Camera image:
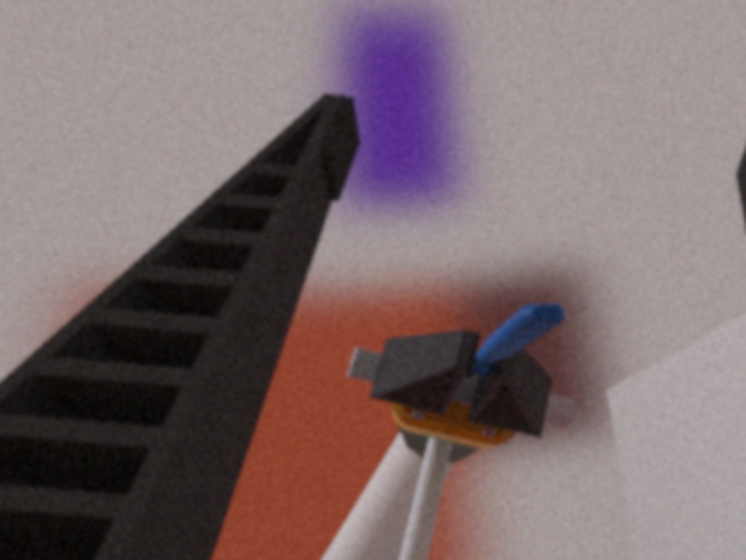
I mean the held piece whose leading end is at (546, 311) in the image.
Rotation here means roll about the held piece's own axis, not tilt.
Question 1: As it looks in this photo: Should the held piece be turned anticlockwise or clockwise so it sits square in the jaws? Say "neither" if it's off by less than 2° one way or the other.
Clockwise

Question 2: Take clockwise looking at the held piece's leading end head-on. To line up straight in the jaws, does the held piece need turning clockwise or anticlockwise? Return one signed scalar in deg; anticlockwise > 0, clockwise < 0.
-18

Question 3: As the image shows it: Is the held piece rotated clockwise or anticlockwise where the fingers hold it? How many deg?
Anticlockwise, 18°

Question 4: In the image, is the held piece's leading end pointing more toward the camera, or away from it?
Toward
